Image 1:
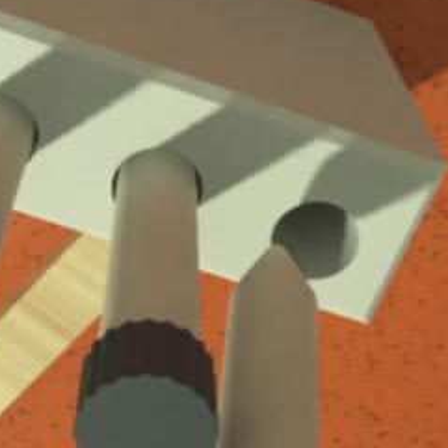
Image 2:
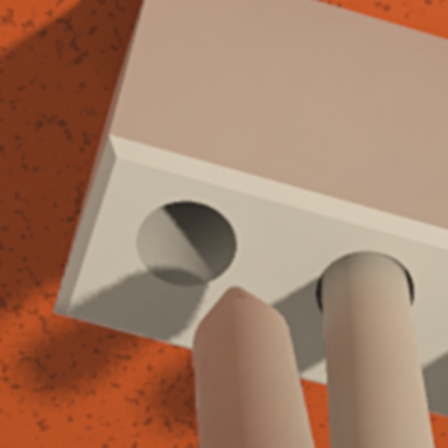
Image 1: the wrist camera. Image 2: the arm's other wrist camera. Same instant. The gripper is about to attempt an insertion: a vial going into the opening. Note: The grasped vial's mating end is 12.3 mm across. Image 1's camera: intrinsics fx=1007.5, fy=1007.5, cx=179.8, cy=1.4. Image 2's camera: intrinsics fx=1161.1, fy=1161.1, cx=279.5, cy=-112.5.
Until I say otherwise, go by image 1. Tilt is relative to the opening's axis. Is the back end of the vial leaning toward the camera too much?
No
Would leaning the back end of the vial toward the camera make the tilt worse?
No
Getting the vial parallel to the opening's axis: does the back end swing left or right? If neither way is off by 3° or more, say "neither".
Right
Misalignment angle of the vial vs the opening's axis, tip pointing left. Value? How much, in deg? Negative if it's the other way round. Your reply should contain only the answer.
-8
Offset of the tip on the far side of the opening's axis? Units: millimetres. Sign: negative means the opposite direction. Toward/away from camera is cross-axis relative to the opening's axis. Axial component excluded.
-4
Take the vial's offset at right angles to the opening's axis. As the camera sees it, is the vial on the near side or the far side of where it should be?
the near side
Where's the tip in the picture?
(276, 252)
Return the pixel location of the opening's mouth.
(315, 241)
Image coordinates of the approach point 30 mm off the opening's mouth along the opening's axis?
(344, 368)
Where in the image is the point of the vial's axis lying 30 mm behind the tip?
(268, 413)
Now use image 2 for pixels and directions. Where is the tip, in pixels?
(234, 296)
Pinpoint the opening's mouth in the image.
(186, 244)
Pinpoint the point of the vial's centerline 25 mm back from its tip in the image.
(251, 414)
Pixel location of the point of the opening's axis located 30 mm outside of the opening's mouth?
(166, 403)
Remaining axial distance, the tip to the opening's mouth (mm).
8 mm
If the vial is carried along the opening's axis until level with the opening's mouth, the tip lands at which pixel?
(237, 260)
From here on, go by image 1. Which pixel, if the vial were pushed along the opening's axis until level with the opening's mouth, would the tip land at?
(271, 224)
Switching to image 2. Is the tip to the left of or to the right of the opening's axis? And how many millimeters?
Right, 7 mm
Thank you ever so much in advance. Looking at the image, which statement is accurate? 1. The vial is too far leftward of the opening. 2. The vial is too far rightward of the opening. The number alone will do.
2
